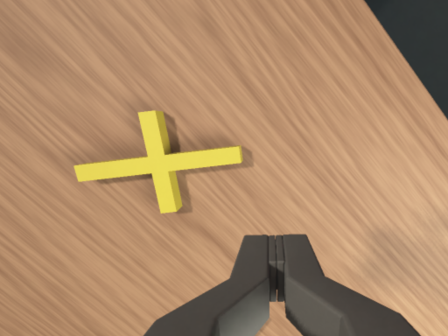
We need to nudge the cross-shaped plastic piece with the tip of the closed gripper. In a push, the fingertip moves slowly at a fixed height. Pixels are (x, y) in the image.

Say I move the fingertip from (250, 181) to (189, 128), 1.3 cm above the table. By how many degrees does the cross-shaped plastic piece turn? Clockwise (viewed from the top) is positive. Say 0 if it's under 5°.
-36
